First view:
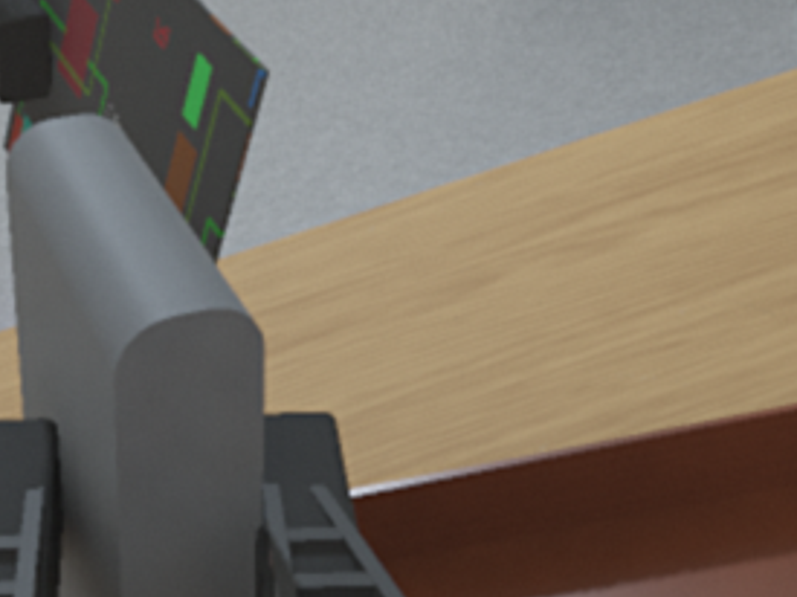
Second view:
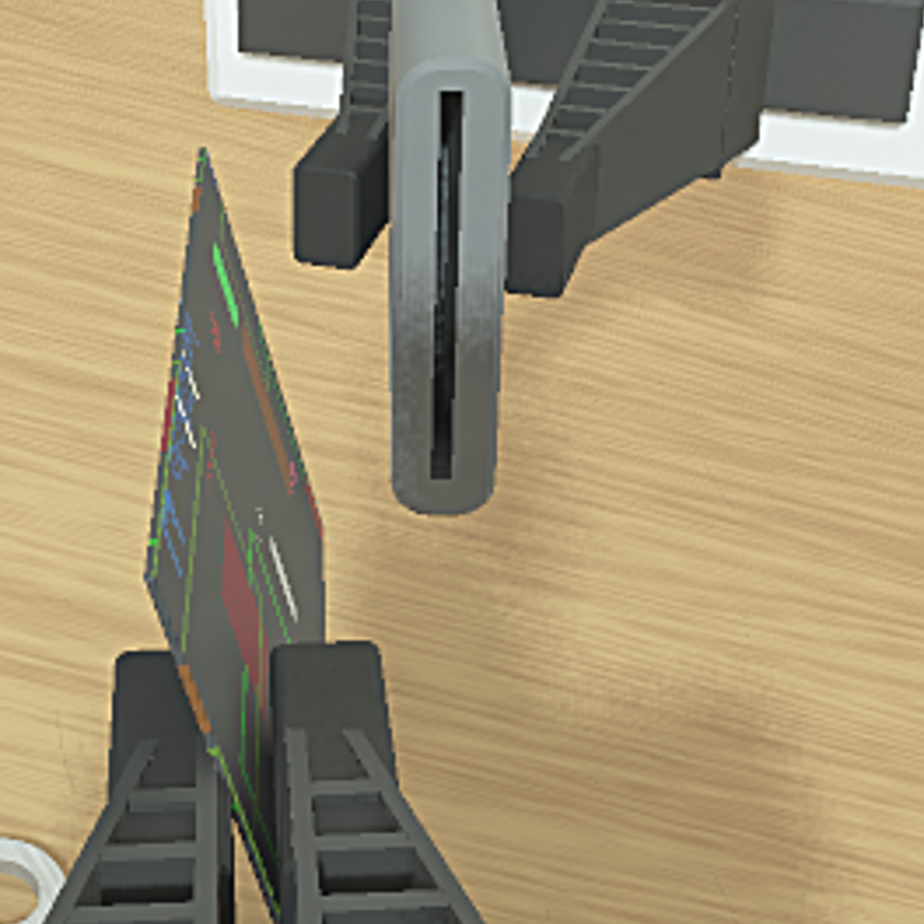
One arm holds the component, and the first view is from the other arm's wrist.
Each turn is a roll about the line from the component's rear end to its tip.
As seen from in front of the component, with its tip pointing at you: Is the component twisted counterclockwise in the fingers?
no
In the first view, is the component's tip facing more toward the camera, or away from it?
toward
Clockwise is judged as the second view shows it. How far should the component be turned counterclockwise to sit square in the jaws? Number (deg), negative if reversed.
-14
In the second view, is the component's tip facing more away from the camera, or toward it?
away
